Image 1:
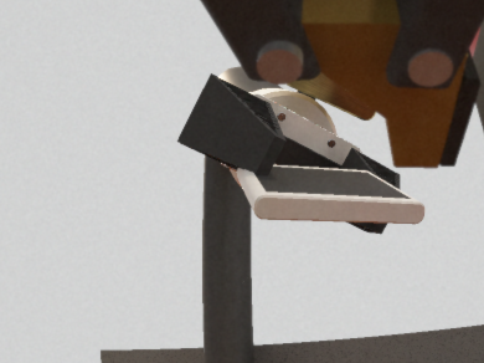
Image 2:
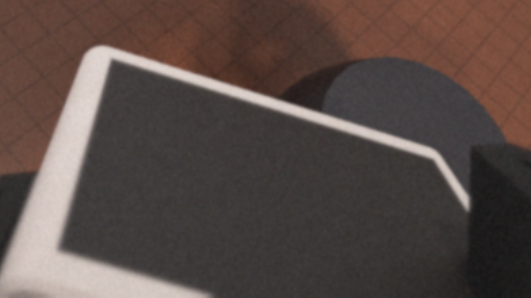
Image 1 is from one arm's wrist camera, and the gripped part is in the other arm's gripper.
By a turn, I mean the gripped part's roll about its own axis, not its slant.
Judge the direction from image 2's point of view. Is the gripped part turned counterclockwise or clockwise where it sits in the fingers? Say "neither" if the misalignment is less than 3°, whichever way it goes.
clockwise
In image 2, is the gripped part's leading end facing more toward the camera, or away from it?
away
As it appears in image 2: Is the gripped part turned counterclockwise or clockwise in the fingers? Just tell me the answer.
clockwise
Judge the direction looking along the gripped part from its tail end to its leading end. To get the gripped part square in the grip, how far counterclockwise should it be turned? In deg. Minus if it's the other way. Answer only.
23
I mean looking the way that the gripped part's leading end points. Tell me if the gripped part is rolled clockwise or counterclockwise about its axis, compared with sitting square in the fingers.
clockwise
